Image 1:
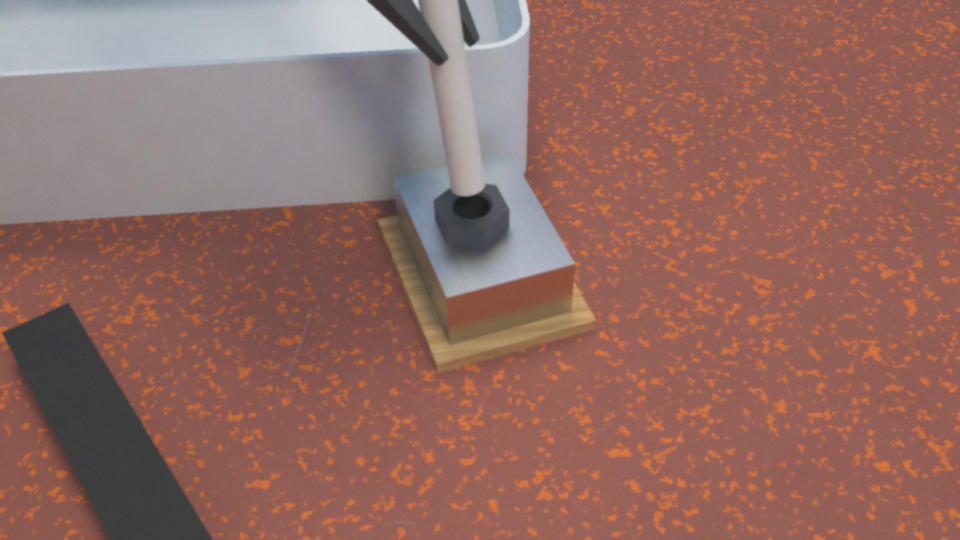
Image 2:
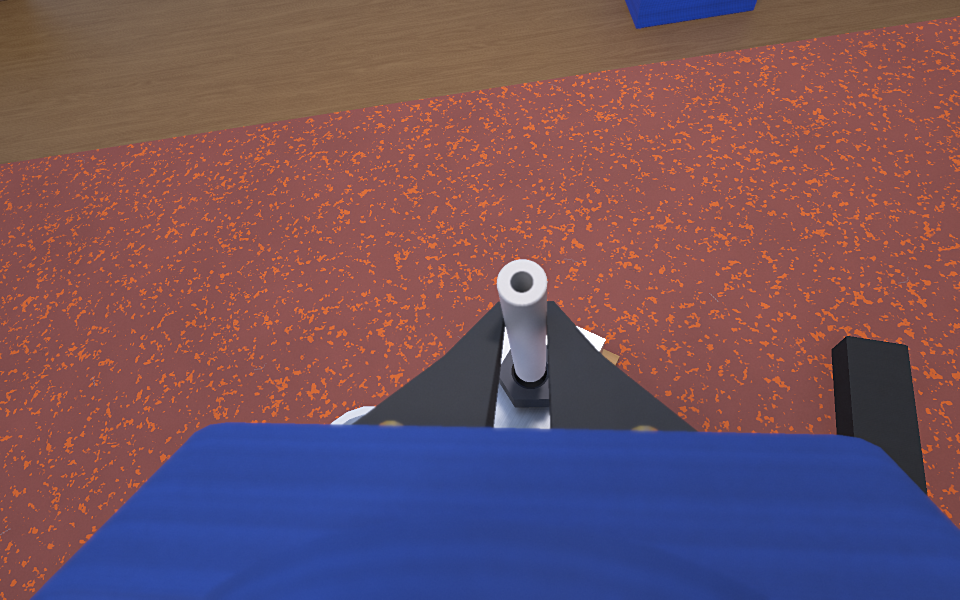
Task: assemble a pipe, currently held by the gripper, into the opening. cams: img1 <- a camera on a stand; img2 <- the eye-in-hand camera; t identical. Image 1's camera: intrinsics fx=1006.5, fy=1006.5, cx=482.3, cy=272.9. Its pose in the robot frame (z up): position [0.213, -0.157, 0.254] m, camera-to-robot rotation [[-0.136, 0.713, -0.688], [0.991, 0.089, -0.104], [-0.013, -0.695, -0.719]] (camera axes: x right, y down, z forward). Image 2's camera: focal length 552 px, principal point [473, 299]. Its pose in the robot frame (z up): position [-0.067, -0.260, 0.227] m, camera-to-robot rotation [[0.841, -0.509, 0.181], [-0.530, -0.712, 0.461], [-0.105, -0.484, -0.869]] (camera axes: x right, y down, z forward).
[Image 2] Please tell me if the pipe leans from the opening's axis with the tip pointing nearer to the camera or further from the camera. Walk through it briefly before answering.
If it were straight, the pipe would be seen about 22° from end-on
It's seen about 13° from end-on
Its upper end leans 22 - 13 = 9° nearer to the camera, so its tip points further from the camera
Answer: further

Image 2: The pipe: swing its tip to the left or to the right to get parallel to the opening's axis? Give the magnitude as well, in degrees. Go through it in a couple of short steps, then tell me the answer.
Tip at [530, 366]
50 mm back along its center line: [526, 325]
If it were straight, that would be at [527, 298]
The difference has a component of 2.4 px to the left
At about 3.66 px/mm, that's 2.4 / 3.66 = 0.7 mm
Its upper end leans asin(0.7 / 50) = 1° that way, so its tip points to the right
Answer: left, 1°

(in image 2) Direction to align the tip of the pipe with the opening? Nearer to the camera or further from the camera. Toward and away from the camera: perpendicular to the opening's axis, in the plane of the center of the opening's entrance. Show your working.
Image 2: tip at [530, 366], opening at [530, 371]
Image 1: tip at [467, 185], opening at [471, 204]
Let g be the gap along the axis, d the offset away from image 2's camera, and s the offset to the right in image 2
s ≈ 0.0 mm
In image 2 it looks 1.5 mm out along the axis: 0.37 g + 0.93 d = 1.5
In image 1 it looks 6.0 mm out along the axis: 0.74 g - 0.45 d - 0.5 s = 6.0
Solving: g = 7.3 mm, d = -1.3 mm
Answer: further
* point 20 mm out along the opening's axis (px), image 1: [469, 156]
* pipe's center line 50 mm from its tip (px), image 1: [444, 42]
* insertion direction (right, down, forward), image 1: [0.01, 0.70, 0.72]
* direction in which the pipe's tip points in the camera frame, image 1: [0.12, 0.77, 0.63]
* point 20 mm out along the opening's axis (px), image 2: [529, 349]
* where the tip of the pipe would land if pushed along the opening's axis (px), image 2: [530, 374]
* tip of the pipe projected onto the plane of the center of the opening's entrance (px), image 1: [468, 202]

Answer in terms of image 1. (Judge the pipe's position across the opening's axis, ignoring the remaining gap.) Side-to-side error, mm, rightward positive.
-0.9 mm
